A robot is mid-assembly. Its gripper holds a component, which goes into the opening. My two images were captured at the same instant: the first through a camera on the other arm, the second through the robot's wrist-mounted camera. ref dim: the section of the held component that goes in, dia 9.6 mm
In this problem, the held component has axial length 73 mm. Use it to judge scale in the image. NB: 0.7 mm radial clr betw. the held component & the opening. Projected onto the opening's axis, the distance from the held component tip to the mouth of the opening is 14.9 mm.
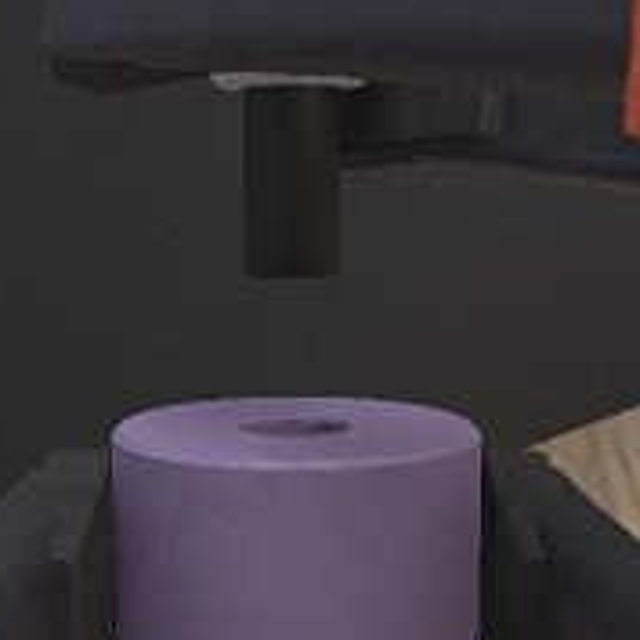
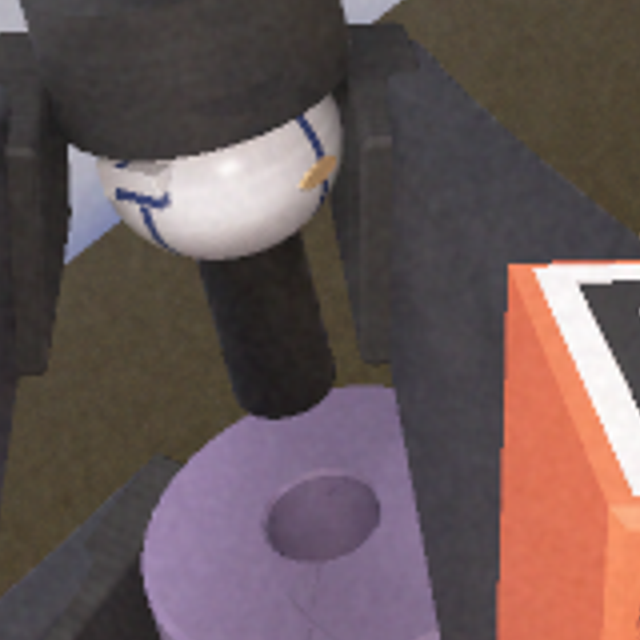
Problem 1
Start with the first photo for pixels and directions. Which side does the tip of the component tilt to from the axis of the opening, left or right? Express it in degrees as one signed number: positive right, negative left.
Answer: 0
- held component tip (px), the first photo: (291, 275)
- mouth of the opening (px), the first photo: (291, 425)
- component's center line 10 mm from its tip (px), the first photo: (290, 173)
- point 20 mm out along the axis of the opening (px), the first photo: (291, 224)
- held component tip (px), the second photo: (286, 384)
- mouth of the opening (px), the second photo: (321, 513)
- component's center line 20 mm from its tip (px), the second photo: (235, 197)
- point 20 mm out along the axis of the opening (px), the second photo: (274, 338)
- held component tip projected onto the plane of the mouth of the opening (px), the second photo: (320, 513)
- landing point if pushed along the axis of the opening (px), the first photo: (291, 425)
